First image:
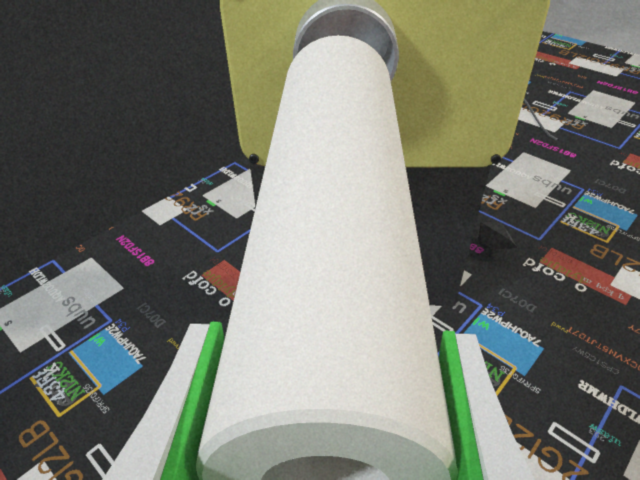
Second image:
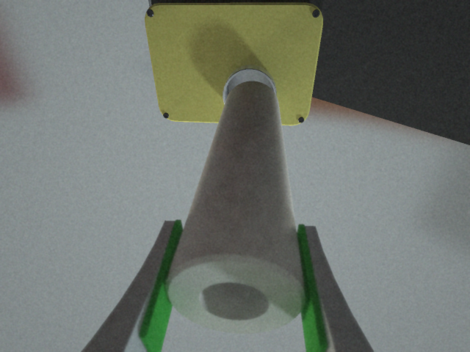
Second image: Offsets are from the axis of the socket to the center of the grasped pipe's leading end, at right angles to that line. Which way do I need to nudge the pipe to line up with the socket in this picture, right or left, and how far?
Left, 2.6 mm
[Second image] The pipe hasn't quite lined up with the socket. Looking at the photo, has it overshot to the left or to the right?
It has overshot to the right.
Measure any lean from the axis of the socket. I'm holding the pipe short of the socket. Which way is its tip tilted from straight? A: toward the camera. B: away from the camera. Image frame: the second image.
A
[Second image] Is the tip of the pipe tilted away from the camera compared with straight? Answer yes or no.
no
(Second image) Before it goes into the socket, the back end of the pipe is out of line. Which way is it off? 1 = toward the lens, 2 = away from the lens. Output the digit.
2
